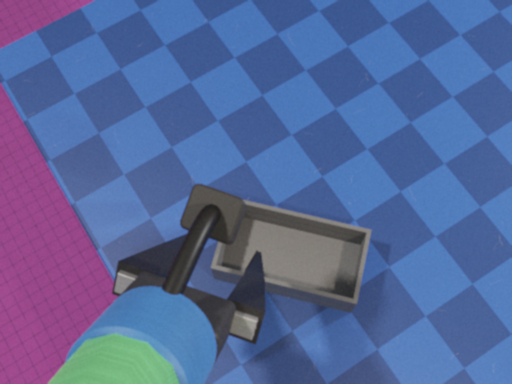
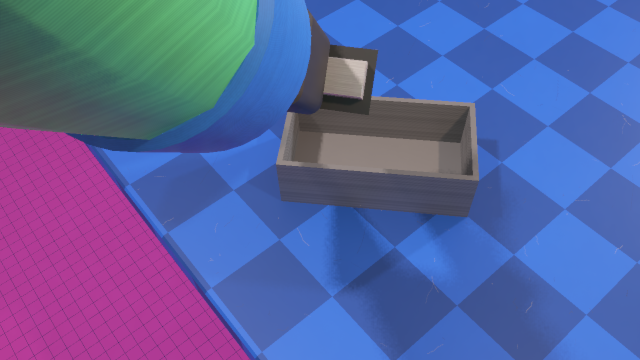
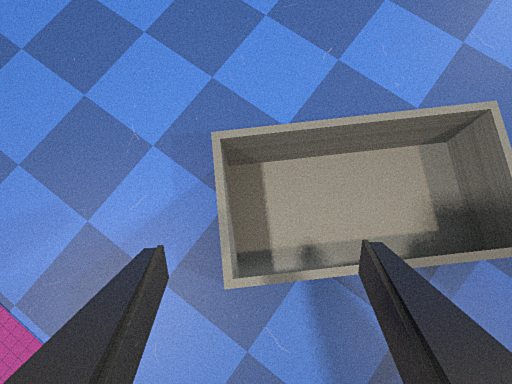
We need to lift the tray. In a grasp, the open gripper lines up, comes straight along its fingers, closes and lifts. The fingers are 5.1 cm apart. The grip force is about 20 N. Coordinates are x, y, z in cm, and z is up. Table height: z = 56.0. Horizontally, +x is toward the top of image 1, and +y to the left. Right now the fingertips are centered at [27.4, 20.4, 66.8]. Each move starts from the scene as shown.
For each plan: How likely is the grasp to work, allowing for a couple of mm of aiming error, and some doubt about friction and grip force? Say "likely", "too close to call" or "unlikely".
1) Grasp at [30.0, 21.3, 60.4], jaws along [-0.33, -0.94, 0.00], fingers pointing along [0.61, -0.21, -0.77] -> too close to call
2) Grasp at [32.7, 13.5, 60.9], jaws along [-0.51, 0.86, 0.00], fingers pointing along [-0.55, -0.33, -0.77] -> unlikely
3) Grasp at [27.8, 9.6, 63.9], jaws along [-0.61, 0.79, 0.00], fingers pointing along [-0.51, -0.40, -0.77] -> unlikely
